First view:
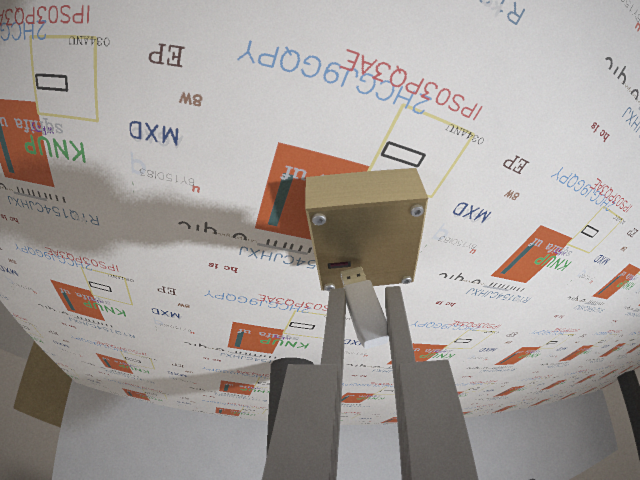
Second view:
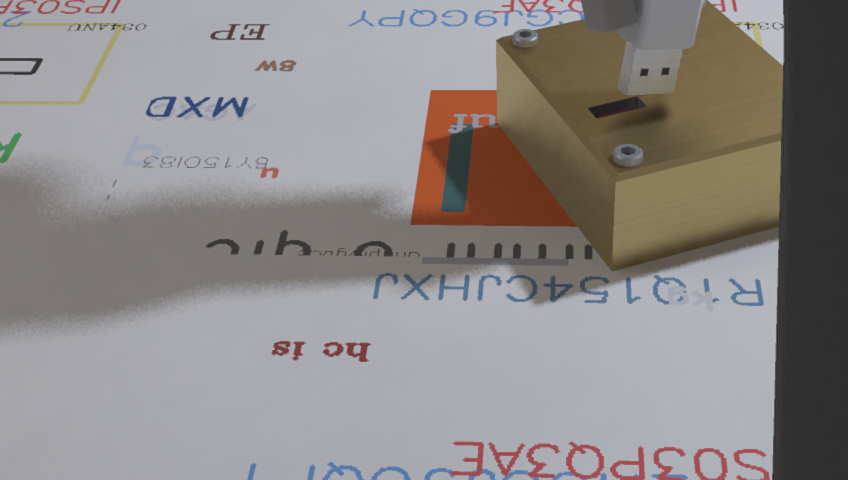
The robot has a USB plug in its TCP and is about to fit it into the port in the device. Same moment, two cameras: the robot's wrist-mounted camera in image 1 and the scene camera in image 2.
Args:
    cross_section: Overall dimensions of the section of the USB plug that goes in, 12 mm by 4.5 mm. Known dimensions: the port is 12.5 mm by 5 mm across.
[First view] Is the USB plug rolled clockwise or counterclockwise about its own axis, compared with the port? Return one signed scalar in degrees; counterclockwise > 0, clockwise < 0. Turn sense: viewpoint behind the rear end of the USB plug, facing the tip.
0
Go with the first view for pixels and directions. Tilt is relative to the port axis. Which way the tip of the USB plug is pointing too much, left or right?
It points too much to the left.
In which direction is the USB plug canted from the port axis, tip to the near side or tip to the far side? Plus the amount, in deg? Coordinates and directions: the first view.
Far side, 4 deg
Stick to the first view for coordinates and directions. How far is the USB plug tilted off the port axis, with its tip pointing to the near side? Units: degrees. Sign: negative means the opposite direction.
-4
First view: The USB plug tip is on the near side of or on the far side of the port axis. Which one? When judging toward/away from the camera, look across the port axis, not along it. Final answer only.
Far side
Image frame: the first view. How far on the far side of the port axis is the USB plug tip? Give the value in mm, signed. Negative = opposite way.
1.6
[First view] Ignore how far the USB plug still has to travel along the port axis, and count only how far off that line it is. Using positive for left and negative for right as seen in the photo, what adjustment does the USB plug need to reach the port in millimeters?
+6.0 mm
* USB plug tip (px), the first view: [350, 271]
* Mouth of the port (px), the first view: [339, 265]
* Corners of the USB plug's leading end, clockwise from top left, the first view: [339, 271], [361, 265], [361, 271], [340, 276]
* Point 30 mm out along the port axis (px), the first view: [342, 313]
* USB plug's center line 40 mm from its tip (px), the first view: [373, 333]
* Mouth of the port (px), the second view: [617, 107]
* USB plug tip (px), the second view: [645, 91]
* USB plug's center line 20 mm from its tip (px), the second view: [662, 6]
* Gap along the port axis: 3.6 mm
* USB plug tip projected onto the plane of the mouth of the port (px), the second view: [644, 105]
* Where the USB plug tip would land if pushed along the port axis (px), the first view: [350, 266]
